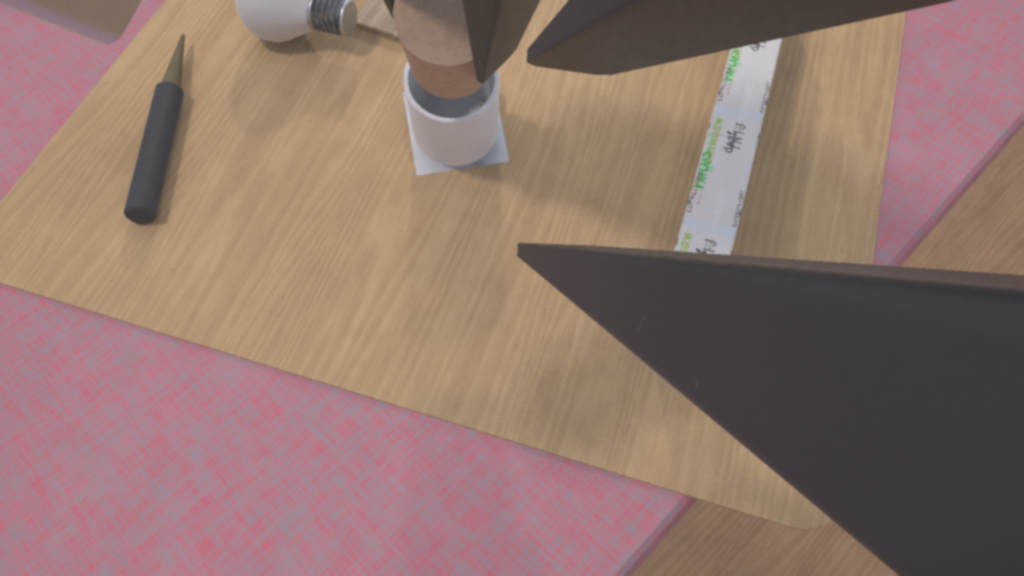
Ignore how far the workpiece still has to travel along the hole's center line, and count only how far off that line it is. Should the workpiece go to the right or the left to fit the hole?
It should go to the left.
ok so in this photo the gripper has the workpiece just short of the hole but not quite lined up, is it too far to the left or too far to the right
too far to the right
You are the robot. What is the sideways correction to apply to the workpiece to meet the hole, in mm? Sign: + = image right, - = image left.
-0.8 mm
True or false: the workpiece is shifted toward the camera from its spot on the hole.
False
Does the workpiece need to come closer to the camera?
Yes.
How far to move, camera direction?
1.0 mm toward the camera.
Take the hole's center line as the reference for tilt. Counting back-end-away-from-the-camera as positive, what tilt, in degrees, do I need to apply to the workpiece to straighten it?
9 degrees
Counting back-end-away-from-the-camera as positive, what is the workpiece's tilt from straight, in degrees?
-9 degrees
